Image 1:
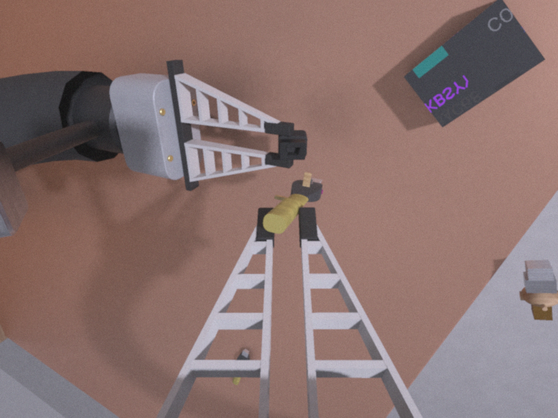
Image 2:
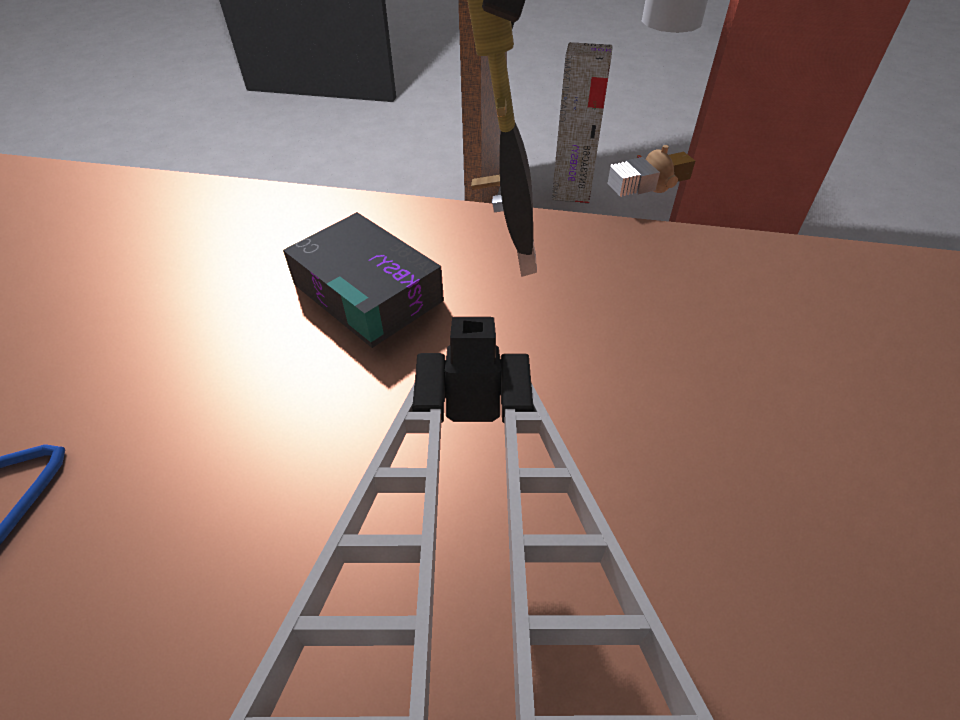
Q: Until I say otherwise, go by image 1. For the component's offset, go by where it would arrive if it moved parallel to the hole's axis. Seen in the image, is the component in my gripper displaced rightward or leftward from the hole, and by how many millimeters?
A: Rightward, 11.3 mm
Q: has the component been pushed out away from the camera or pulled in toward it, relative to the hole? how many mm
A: pushed out away from the camera, 17.4 mm
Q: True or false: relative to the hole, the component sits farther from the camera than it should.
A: True
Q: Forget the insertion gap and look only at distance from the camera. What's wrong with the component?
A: Too far from the camera.
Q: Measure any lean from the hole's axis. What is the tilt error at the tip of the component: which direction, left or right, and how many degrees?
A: Right, 15°
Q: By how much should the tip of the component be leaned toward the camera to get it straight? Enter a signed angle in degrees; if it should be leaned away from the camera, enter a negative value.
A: 14°
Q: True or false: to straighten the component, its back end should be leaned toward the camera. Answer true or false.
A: false
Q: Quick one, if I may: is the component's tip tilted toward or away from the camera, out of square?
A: Away
